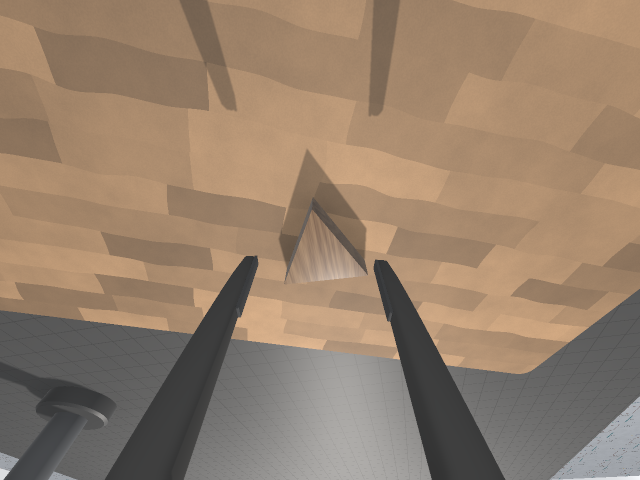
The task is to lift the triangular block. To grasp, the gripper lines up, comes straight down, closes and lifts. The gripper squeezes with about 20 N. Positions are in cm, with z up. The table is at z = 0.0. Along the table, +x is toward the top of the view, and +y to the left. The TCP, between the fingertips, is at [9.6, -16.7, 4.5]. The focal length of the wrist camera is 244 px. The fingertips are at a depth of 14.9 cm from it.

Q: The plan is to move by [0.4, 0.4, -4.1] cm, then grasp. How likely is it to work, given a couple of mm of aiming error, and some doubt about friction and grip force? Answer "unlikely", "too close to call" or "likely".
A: too close to call

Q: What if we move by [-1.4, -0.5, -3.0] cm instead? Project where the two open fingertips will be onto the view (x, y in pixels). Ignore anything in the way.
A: [275, 249] and [370, 252]

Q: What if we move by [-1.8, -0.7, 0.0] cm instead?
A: [272, 281] and [380, 284]

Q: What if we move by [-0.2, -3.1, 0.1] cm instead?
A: [309, 263] and [424, 267]

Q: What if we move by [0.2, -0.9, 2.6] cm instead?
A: [263, 289] and [399, 293]

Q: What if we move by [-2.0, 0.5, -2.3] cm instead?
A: [261, 261] and [357, 264]

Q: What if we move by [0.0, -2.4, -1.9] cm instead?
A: [299, 242] and [404, 245]
